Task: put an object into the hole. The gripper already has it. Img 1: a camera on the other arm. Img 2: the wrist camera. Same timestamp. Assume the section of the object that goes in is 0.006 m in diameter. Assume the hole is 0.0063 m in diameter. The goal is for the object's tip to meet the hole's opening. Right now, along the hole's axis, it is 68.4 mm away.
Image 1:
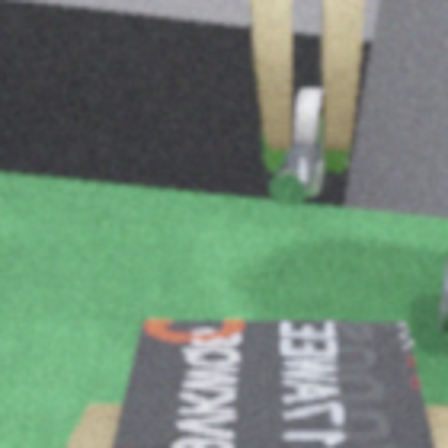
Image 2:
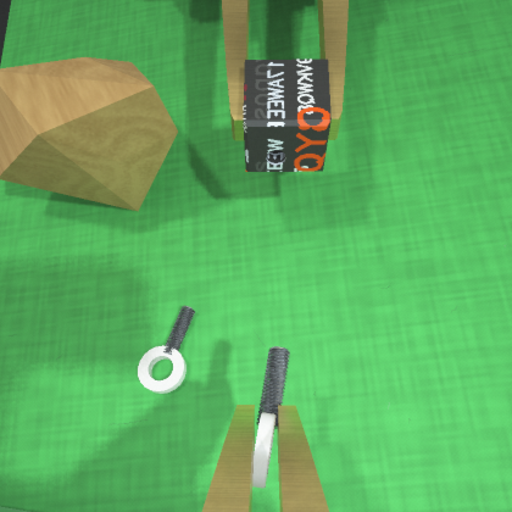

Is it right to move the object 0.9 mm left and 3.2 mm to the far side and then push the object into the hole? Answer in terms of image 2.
No. Tilt the object's back end 9° right, pivoting on its tip. Then make that move, and guide it straight in.
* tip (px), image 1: [288, 189]
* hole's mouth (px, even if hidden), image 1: [301, 428]
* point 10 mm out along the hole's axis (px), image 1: [300, 383]
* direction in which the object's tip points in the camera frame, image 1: [-0.17, 0.41, -0.90]
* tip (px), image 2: [279, 350]
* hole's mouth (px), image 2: [276, 157]
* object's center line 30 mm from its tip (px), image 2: [261, 462]
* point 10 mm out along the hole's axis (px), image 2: [276, 182]
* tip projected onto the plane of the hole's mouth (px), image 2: [278, 149]
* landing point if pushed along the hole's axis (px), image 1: [294, 401]
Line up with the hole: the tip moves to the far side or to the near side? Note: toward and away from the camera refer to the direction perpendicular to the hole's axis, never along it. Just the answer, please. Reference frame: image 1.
far side
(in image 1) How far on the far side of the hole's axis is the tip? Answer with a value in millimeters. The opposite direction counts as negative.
-3.3
